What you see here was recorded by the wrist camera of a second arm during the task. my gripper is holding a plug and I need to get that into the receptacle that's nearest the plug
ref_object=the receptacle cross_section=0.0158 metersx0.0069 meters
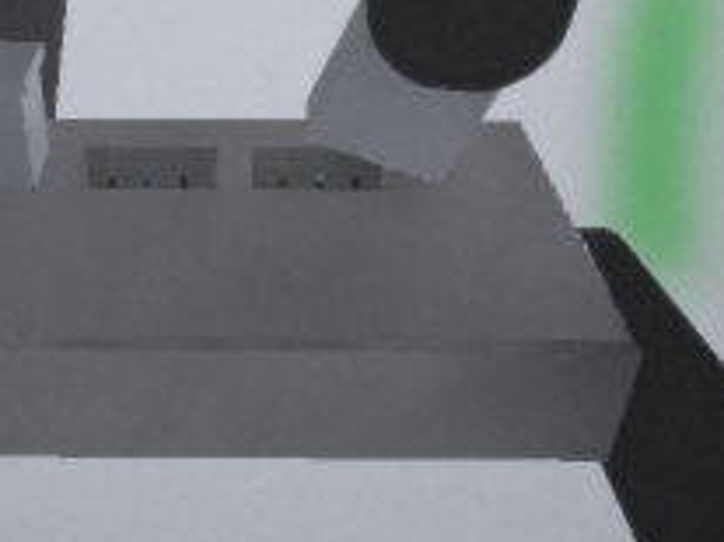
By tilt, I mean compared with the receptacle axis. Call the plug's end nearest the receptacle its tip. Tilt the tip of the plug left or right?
Right
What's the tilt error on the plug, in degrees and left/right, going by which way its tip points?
21° left
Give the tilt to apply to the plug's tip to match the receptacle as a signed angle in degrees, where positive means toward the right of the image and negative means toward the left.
+21°
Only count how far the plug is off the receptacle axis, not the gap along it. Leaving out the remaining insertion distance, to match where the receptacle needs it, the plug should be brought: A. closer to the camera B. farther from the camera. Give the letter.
A
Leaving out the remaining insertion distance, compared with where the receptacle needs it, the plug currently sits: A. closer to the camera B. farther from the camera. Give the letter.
B
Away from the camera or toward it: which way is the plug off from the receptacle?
away
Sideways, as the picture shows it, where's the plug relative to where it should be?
Too far right
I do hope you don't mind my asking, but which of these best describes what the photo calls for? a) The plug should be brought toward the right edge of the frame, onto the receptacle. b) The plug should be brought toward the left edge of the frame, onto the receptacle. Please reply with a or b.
b
